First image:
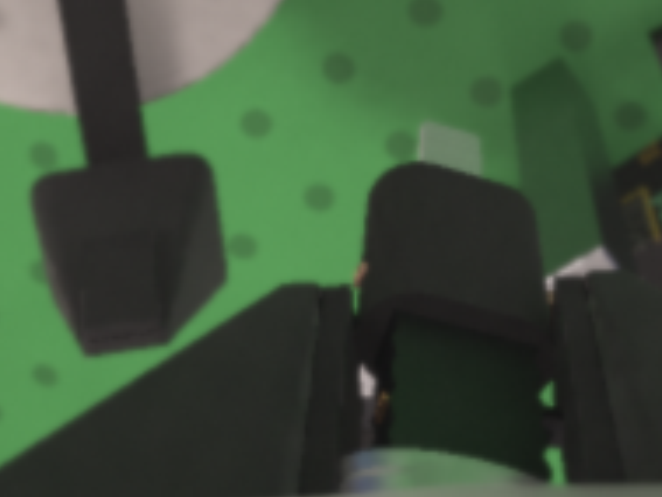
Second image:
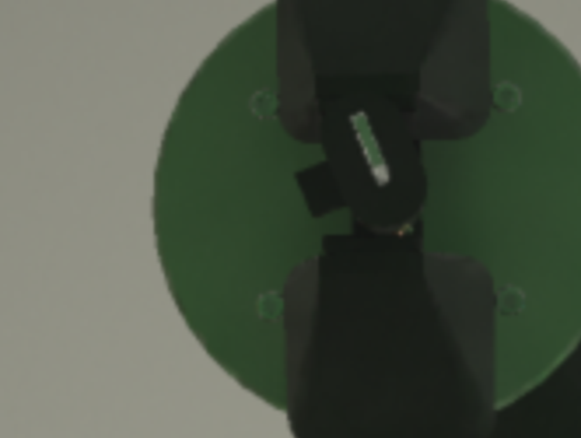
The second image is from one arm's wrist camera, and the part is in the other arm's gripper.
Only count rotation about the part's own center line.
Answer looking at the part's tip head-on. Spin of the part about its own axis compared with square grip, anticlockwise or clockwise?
Anticlockwise
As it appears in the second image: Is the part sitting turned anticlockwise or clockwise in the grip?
Anticlockwise
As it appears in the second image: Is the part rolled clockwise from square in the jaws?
No
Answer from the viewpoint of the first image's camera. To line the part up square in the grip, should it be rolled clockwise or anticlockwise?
Anticlockwise
